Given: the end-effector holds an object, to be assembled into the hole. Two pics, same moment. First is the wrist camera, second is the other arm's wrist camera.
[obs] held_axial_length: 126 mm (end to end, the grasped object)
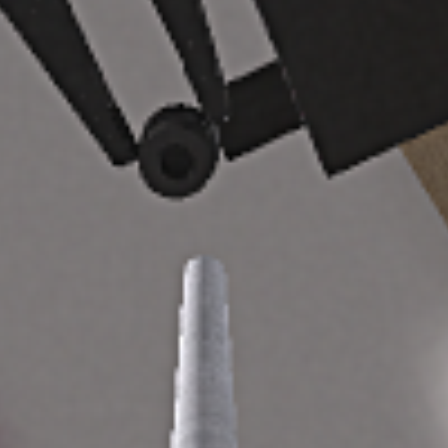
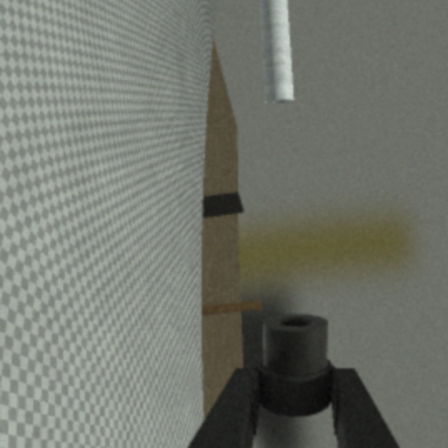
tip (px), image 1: (205, 275)
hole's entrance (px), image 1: (175, 163)
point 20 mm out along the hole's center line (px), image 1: (170, 184)
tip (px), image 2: (279, 101)
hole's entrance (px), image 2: (295, 321)
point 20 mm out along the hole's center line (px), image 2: (295, 248)
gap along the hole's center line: 61.7 mm
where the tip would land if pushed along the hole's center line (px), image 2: (279, 312)
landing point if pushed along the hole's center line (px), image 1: (212, 193)

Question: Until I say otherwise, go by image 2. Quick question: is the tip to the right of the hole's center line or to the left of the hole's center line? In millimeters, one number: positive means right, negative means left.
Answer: -4.5

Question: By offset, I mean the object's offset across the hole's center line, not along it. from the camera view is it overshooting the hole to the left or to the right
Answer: to the left

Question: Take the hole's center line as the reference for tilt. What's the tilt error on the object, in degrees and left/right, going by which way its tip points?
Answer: 4° right

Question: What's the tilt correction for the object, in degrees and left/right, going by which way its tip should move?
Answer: 4° left

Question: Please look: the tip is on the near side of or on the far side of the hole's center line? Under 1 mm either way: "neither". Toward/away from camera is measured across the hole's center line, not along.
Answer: far side

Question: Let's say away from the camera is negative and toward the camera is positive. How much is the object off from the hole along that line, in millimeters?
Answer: -10.9 mm

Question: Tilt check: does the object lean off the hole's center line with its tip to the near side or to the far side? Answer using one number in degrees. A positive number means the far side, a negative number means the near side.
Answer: +4

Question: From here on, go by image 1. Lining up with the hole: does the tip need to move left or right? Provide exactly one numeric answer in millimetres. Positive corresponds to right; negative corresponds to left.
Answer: -9.0

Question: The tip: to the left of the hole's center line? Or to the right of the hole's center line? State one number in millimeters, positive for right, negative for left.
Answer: +9.0
